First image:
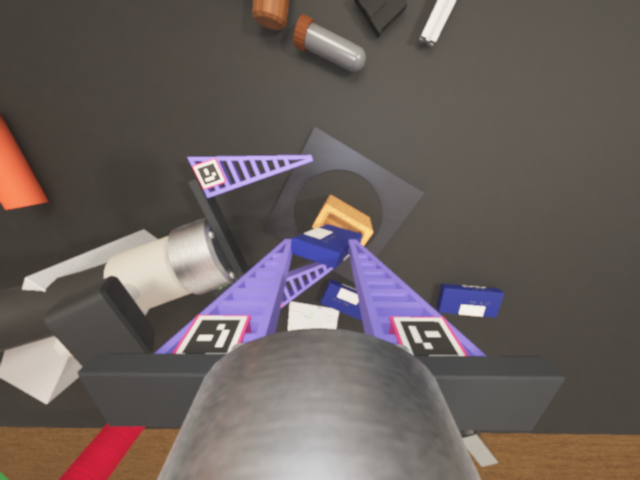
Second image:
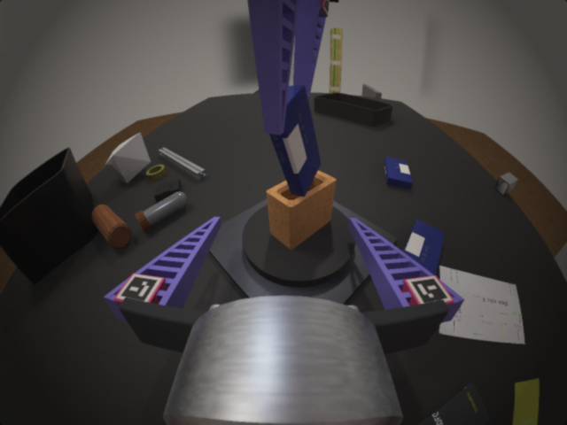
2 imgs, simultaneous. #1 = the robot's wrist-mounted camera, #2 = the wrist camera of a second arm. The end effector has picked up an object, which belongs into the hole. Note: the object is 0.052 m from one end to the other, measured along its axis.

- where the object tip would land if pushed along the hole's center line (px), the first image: [343, 232]
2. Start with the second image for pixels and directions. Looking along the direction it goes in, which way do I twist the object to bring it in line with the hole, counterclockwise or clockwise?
Twist it 20° clockwise.
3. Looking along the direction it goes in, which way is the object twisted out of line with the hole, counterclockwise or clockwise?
It's twisted 20° counterclockwise out of line.
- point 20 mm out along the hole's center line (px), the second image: [303, 154]
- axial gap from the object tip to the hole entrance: 4.5 mm
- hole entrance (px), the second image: [302, 184]
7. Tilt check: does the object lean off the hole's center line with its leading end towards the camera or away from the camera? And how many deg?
14° away
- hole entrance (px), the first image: [342, 229]
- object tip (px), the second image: [306, 178]
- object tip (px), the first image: [343, 234]
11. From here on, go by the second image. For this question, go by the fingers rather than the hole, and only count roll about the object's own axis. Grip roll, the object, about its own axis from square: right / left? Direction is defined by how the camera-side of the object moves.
left
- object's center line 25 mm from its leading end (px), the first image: [331, 241]
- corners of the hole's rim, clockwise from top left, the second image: [278, 191], [312, 173], [324, 179], [291, 198]
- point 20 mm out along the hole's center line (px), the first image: [341, 239]
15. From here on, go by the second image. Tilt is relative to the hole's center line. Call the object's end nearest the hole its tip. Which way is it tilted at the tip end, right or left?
right
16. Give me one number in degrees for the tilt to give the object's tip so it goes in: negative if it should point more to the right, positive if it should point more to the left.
+12°
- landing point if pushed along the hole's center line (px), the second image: [306, 184]
